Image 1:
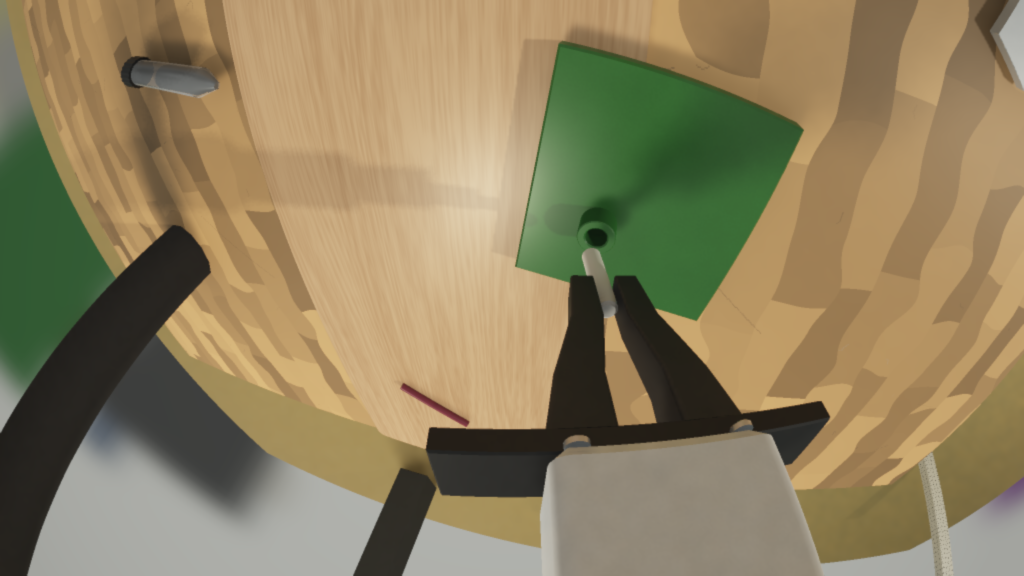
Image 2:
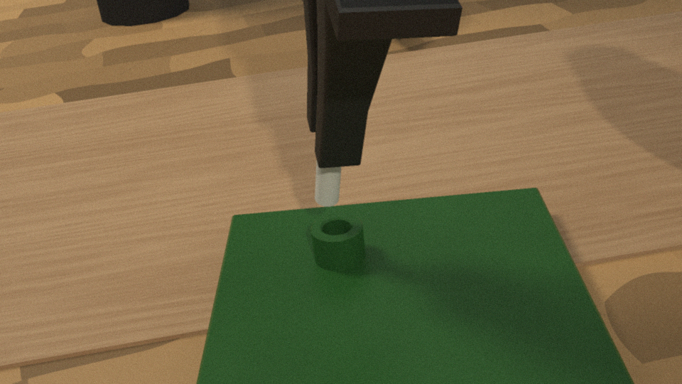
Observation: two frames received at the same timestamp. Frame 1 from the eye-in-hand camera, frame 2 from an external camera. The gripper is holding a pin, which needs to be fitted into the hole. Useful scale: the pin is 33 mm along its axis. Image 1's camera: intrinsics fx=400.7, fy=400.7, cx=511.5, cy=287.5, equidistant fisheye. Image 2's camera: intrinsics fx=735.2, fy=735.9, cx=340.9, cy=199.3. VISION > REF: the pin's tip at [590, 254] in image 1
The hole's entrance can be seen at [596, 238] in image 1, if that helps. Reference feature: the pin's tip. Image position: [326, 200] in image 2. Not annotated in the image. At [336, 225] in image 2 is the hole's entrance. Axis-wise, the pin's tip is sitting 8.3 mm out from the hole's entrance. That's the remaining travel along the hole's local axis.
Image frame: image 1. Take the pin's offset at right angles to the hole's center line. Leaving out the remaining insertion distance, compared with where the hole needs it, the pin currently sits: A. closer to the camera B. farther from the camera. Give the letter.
B
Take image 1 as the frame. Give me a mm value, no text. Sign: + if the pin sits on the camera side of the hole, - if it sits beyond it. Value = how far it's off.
-1.8
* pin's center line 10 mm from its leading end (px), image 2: [328, 174]
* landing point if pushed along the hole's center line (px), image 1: [593, 241]
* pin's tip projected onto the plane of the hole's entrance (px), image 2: [329, 225]
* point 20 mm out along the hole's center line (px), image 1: [590, 271]
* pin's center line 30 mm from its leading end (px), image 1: [606, 306]
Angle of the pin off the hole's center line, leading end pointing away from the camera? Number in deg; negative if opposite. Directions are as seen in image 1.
+7
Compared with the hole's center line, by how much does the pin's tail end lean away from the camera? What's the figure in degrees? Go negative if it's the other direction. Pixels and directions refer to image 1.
-7
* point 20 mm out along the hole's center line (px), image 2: [329, 164]
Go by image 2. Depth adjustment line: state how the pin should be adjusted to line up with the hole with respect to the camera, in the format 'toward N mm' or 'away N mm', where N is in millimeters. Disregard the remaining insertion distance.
toward 0.8 mm
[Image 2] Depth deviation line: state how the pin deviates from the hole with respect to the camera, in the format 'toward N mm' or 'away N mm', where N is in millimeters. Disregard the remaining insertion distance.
away 0.8 mm
